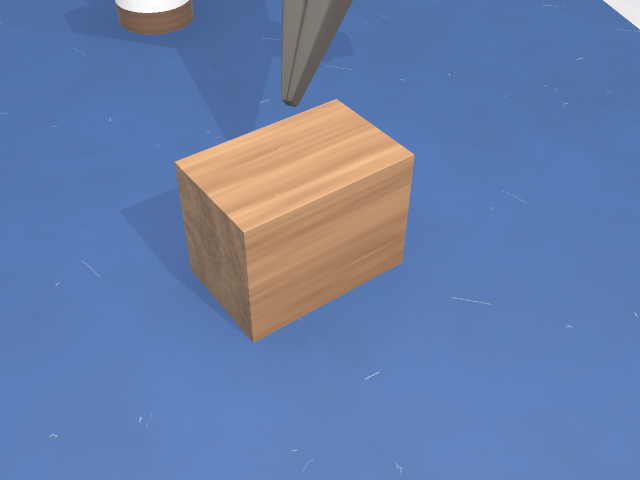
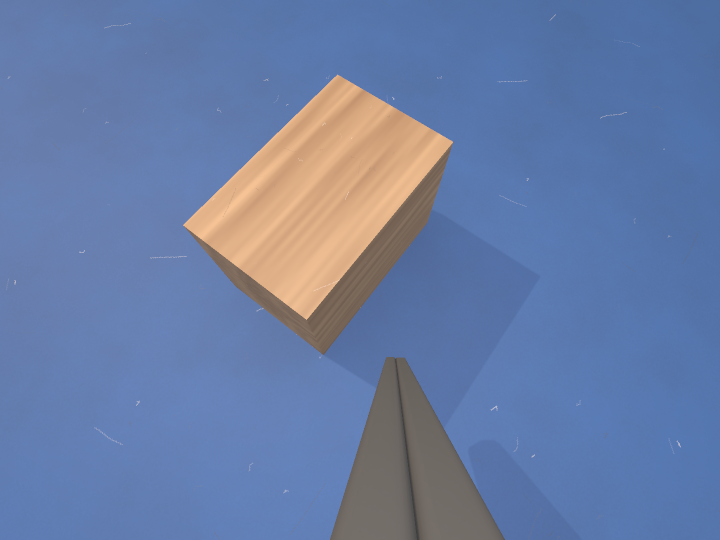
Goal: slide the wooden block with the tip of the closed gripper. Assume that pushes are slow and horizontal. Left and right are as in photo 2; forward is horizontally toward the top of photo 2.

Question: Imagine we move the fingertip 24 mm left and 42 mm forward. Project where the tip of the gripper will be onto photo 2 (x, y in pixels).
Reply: [321, 243]

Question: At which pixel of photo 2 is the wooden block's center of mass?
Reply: [330, 223]

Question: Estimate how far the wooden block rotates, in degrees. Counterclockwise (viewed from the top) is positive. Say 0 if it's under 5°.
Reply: -14

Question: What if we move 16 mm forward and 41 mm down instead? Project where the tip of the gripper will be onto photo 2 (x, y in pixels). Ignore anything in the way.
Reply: [385, 344]

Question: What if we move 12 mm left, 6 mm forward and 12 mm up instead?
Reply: [353, 341]
